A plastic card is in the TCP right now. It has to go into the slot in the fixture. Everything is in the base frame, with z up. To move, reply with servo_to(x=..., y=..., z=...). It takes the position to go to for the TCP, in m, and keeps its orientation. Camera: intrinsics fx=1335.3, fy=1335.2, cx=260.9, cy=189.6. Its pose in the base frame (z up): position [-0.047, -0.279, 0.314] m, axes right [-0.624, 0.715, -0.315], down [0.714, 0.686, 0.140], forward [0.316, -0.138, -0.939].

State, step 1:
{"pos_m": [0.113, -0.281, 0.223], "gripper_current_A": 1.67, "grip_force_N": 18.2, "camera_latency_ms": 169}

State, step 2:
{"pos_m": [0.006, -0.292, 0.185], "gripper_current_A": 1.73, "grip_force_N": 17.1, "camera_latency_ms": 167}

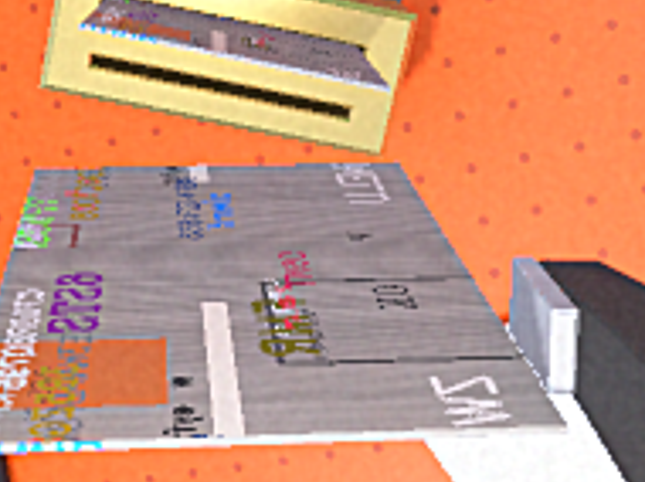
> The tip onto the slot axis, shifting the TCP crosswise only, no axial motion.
servo_to(x=0.006, y=-0.291, z=0.185)

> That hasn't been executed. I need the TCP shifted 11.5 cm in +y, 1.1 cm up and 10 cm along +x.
servo_to(x=0.106, y=-0.177, z=0.196)
